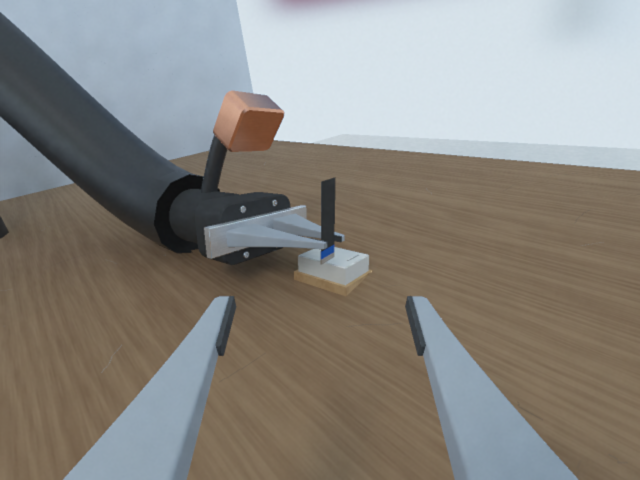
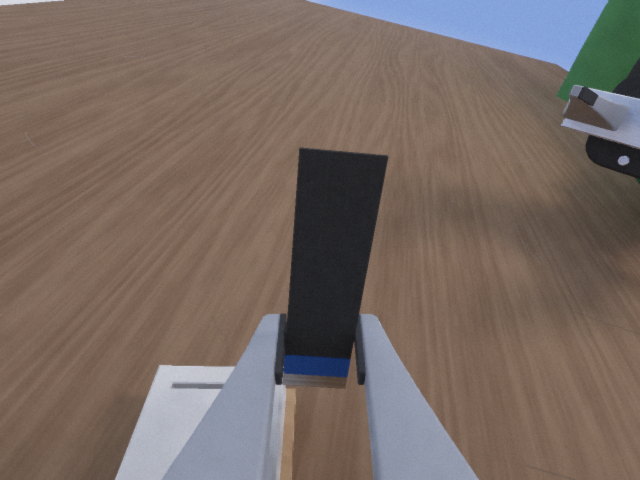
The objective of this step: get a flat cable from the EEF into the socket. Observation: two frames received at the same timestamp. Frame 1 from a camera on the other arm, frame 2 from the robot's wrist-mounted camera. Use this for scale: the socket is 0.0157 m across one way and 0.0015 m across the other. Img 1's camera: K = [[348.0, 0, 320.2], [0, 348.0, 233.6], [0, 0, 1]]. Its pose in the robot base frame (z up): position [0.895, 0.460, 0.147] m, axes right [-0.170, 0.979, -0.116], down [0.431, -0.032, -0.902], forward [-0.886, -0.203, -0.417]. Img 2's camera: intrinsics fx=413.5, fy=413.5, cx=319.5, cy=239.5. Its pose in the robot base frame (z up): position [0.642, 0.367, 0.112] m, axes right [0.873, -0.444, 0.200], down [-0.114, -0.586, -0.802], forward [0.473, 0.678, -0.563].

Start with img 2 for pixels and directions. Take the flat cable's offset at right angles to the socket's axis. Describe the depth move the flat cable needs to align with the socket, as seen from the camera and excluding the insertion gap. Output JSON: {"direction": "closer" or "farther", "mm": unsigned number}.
{"direction": "farther", "mm": 9.4}
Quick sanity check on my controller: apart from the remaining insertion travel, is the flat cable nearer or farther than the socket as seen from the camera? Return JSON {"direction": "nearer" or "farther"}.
{"direction": "nearer"}
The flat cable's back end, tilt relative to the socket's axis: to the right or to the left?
Right
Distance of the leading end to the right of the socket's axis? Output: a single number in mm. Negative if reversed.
27.1
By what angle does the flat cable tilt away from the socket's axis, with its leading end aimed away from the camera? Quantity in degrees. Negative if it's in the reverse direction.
-3
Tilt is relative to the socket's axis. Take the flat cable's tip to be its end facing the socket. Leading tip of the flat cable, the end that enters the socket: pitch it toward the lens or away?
Away
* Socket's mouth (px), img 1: (353, 257)
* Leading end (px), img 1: (327, 260)
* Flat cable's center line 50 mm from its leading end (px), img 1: (328, 192)
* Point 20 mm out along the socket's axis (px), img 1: (353, 232)
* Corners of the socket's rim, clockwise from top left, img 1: (346, 260), (357, 254), (359, 255), (348, 260)
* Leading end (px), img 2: (314, 385)
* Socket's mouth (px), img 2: (202, 385)
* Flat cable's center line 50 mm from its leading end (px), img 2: (338, 197)
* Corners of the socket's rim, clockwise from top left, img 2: (172, 382), (233, 383), (232, 388), (170, 387)
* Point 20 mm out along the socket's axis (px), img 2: (190, 331)
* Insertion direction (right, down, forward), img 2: [-0.02, 0.82, 0.57]
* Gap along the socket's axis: 5.7 mm
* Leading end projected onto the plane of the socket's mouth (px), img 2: (313, 399)
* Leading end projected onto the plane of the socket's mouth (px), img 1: (327, 268)
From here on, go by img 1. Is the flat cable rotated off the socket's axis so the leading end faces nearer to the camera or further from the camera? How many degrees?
Further, 6°
